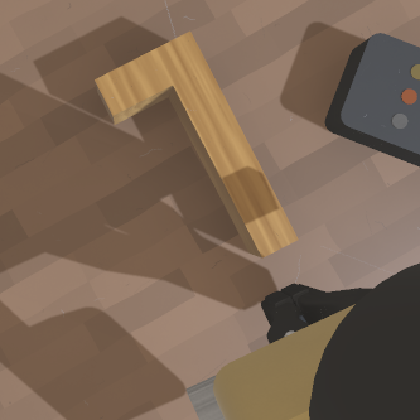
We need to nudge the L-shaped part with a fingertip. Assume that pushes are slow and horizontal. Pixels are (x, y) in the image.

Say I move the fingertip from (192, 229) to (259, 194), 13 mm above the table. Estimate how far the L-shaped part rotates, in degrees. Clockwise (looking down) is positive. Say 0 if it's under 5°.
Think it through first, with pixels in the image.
In the image, it goes mostly right.
The center of mass is at (201, 134).
The push's line passes below the center of mass.
Pushing right, below the center of mass, turns it counterclockwise.
Answer: -23
